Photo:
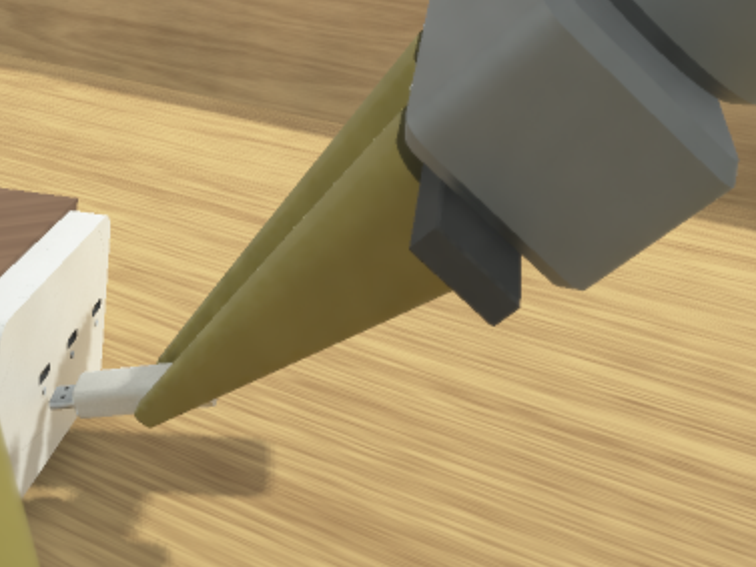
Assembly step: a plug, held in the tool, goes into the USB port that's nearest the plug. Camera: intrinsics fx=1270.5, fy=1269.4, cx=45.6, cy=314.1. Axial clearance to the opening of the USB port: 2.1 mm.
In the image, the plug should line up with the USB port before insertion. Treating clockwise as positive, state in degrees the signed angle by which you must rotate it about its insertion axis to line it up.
+10.0°
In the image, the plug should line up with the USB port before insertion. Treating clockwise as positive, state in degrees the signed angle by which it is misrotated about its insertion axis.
-10.0°
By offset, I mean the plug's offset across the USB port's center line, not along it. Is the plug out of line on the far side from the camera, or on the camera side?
On the far side from the camera, 4.4 mm.
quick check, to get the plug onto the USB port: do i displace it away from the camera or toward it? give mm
toward the camera, 4.4 mm
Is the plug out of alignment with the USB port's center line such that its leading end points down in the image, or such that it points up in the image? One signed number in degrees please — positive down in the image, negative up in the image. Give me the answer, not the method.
+14.7
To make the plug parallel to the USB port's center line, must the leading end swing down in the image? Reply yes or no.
no
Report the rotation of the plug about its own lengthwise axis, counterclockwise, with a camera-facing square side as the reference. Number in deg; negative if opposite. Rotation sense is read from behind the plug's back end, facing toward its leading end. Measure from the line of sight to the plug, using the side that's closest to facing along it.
+31.7
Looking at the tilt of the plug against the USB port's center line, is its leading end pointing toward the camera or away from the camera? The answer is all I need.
away
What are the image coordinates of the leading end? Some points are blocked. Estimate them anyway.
(53, 398)
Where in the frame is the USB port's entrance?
(44, 374)
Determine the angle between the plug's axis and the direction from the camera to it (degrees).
68.0
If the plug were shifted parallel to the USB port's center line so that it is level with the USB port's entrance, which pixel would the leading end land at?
(45, 396)
